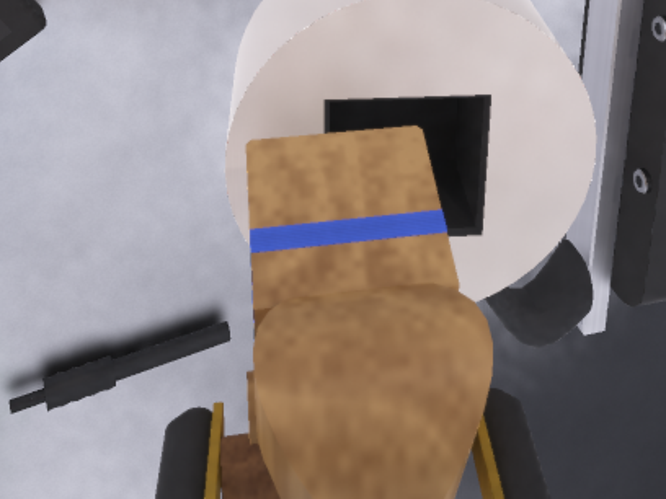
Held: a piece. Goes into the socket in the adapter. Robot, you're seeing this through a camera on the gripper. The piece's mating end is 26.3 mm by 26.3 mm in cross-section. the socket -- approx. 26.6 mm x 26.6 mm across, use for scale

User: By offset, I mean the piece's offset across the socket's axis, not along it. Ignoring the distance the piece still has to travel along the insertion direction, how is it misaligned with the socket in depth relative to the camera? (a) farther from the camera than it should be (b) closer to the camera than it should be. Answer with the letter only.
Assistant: b
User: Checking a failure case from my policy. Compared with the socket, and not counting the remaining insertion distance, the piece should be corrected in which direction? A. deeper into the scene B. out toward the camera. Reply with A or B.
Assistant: A
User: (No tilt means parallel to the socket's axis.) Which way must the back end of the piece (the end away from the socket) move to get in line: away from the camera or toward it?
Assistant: Toward it
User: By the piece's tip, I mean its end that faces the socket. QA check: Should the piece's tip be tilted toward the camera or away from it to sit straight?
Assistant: The tip should be tilted 22° away from the camera.
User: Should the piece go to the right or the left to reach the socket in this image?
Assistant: The right
